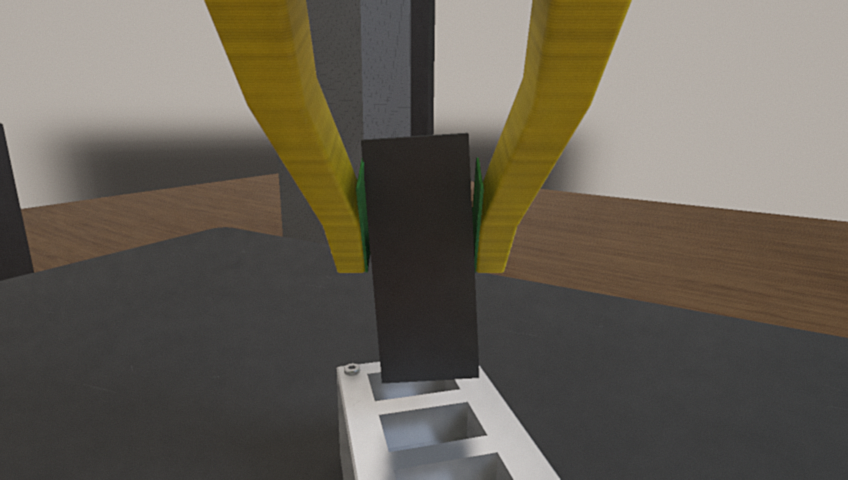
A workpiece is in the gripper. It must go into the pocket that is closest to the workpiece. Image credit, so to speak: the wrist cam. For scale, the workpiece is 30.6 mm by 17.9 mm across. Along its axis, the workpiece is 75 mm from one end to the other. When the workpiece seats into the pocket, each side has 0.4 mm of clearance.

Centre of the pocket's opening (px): [431, 424]
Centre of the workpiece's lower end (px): [430, 368]
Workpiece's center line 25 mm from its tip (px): [425, 295]
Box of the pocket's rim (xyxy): [378, 401, 488, 452]
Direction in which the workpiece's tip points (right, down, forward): [0.06, 0.98, 0.19]
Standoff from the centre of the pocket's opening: 0.0157 m
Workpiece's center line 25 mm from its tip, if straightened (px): [431, 297]
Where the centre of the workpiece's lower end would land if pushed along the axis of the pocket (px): [429, 410]
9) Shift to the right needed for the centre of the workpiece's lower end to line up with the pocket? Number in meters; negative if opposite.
0.0006
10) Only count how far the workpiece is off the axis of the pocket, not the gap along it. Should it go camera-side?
Yes.
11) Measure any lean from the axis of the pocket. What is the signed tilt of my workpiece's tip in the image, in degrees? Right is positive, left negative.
4°
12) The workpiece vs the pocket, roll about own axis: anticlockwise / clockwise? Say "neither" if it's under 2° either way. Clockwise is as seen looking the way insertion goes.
Clockwise
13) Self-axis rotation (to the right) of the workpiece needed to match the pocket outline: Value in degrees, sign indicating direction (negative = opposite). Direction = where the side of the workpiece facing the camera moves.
15
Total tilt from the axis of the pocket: 6°
